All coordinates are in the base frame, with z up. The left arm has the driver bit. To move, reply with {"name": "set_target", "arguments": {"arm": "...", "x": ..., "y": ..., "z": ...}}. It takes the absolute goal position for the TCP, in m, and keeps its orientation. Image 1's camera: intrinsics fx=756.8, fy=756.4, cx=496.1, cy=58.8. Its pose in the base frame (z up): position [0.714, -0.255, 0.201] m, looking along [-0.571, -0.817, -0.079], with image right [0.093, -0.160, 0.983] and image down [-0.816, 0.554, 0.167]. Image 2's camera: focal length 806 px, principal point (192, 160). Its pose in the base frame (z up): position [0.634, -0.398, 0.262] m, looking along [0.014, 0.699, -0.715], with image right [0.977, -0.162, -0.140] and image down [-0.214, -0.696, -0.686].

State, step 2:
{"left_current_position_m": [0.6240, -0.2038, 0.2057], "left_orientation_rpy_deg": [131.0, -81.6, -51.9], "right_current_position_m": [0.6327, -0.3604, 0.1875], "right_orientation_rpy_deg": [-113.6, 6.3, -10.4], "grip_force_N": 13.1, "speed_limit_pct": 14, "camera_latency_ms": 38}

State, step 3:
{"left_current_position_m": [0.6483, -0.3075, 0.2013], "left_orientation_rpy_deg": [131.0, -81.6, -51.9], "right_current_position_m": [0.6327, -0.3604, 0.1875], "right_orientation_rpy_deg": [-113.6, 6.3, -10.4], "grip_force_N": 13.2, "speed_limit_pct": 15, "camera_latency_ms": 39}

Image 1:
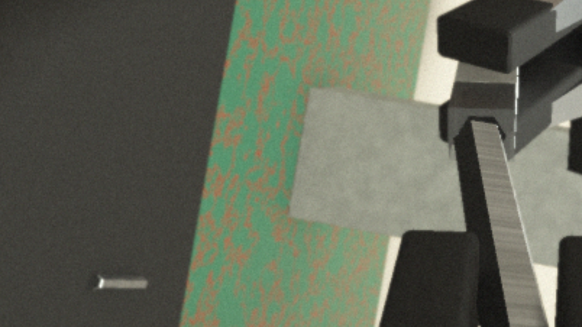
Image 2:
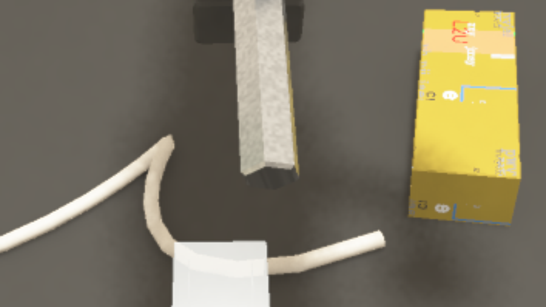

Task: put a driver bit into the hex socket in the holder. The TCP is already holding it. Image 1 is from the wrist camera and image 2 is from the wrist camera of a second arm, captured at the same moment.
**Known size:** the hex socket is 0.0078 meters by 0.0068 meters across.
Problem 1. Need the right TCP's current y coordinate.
-0.3604
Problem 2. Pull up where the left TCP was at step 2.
[0.6240, -0.2038, 0.2057]
